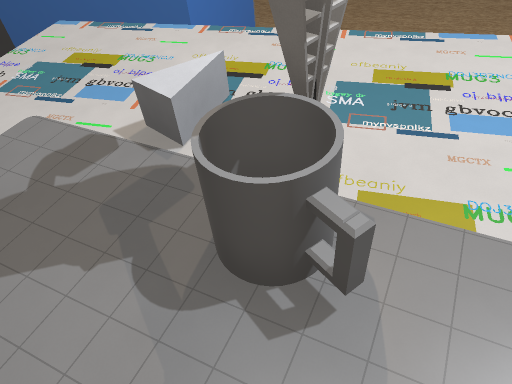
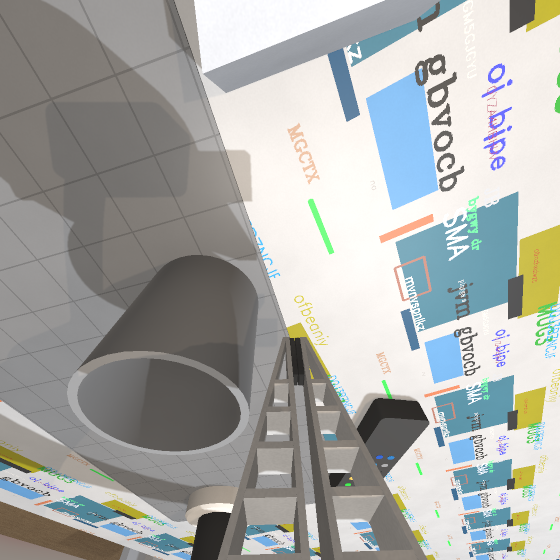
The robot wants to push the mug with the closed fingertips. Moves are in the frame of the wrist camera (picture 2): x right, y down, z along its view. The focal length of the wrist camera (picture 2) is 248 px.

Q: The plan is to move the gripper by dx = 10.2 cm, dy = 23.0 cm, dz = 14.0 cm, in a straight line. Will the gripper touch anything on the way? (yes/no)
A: no

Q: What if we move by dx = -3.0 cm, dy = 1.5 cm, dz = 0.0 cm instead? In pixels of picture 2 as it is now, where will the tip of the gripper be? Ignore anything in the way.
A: (228, 374)
